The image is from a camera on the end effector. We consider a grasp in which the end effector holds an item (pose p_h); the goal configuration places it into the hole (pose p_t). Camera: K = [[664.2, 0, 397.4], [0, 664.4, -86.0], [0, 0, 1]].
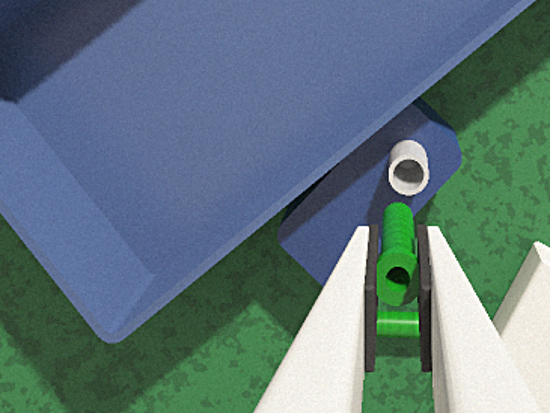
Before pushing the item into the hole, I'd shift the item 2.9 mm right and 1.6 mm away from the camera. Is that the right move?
No. Swing the item's back end 2.9 deg away from the camera, pivoting on its tip. Then make that move, and guide it straight in.
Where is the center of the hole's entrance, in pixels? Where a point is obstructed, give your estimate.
(408, 174)
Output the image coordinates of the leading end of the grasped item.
(397, 218)
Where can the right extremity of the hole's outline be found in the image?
(424, 174)
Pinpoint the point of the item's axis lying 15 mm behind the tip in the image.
(397, 245)
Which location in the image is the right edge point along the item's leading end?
(413, 217)
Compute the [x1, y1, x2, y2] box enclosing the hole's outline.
[393, 159, 423, 190]
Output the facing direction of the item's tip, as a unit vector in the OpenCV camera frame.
[0.00, 0.08, 1.00]
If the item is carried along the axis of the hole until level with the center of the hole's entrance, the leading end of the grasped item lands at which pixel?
(397, 168)
